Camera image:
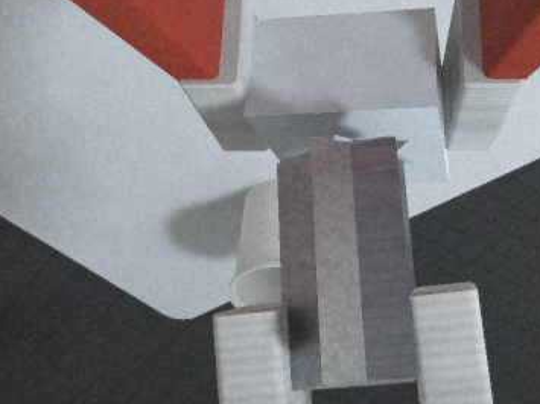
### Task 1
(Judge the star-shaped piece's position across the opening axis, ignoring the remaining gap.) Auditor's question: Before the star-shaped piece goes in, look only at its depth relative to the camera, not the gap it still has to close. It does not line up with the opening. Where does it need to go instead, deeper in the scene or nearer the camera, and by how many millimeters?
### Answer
Deeper in the scene, 19.9 mm
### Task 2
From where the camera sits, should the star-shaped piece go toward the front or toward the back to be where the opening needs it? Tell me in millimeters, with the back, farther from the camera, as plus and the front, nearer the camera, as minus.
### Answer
+19.9 mm
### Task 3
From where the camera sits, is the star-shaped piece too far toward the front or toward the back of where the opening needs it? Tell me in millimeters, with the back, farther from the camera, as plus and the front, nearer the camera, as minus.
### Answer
-19.9 mm
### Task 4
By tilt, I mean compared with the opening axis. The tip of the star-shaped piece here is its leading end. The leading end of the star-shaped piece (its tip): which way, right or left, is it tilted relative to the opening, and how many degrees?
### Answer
Left, 5°
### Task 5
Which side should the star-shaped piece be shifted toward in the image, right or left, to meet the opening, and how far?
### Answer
Right, 3.4 mm
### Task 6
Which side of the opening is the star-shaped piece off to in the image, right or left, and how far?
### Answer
Left, 3.4 mm
